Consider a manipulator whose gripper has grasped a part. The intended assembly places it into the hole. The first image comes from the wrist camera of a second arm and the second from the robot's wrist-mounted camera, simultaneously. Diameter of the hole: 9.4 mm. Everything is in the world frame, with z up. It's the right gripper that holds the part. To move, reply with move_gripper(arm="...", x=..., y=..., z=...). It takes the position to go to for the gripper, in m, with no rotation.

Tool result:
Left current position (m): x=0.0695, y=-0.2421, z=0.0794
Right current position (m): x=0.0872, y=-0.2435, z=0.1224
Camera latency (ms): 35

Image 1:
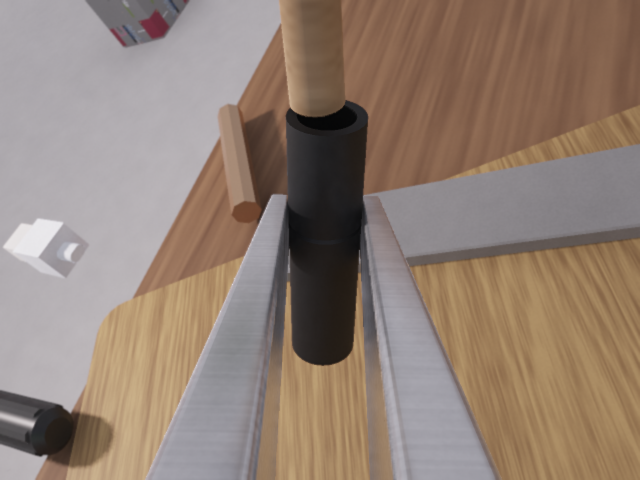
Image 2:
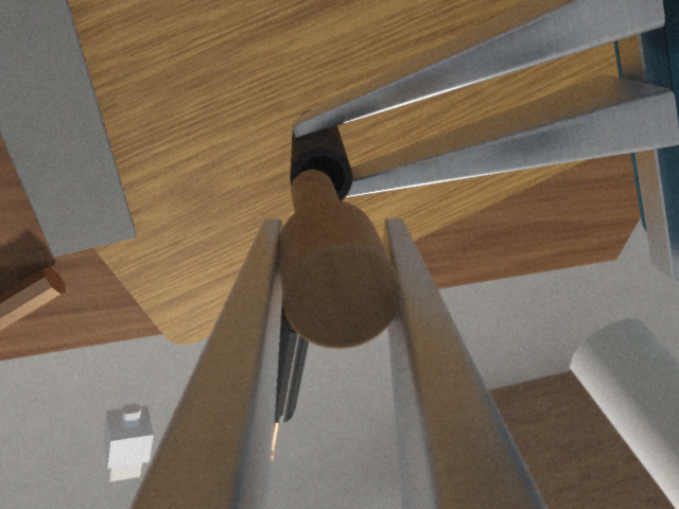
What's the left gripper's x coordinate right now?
0.0695 m
